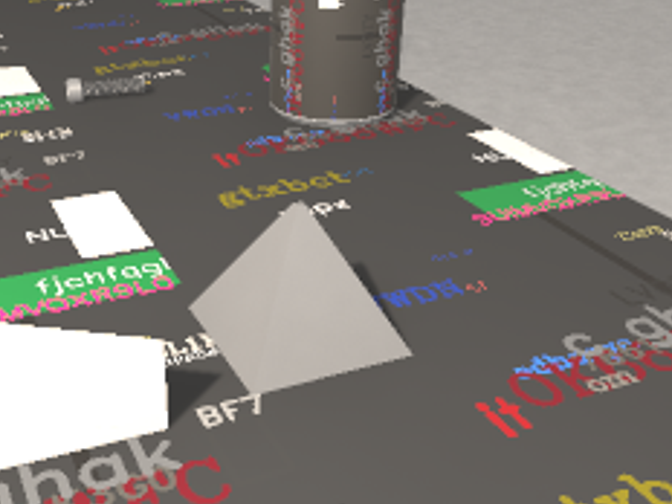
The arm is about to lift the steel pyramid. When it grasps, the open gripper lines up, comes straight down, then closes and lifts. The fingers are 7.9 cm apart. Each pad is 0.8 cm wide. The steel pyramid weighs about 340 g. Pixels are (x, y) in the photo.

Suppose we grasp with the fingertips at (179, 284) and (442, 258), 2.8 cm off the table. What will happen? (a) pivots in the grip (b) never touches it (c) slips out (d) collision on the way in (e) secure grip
c
